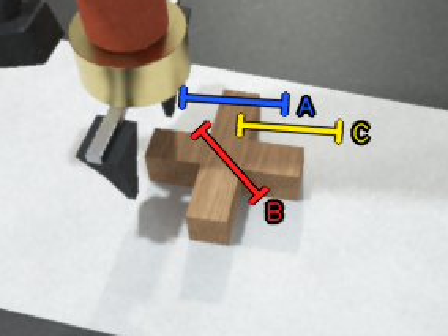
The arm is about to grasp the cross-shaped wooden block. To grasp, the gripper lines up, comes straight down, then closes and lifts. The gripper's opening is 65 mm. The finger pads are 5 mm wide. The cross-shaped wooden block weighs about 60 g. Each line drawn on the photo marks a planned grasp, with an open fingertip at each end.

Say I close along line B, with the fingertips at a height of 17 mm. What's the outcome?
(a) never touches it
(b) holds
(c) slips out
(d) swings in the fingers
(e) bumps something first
b
